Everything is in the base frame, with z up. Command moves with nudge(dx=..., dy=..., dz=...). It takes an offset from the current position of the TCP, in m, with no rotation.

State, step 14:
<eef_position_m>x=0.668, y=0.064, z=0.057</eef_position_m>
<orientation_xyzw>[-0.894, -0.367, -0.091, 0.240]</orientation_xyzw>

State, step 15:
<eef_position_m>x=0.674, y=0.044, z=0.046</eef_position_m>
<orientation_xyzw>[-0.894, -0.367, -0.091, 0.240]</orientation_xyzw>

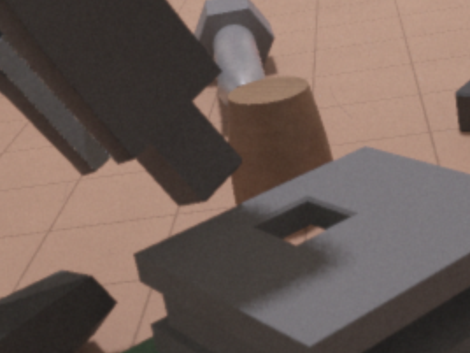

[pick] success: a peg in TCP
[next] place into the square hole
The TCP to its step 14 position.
nudge(dx=-0.006, dy=0.020, dz=0.011)
